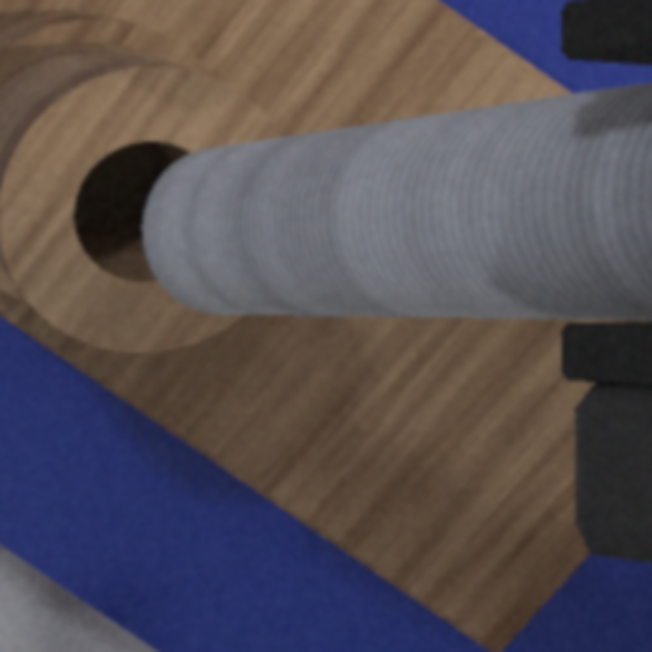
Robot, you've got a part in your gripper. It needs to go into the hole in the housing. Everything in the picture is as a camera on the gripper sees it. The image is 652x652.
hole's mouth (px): x=146, y=212
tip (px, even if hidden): x=207, y=231
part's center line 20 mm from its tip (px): x=413, y=217
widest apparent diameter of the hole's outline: 149 px
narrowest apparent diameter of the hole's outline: 138 px
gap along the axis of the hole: 20 mm
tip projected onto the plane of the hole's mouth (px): x=136, y=183

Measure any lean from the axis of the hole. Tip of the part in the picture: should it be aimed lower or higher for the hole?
higher

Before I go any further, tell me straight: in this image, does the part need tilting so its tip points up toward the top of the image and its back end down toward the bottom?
Yes

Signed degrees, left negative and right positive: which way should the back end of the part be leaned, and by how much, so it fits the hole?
-16°

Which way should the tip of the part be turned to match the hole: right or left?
Right

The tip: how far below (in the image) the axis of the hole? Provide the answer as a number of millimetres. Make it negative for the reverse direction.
-2

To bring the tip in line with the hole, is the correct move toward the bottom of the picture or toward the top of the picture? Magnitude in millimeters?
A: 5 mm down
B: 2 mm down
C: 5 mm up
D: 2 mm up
B
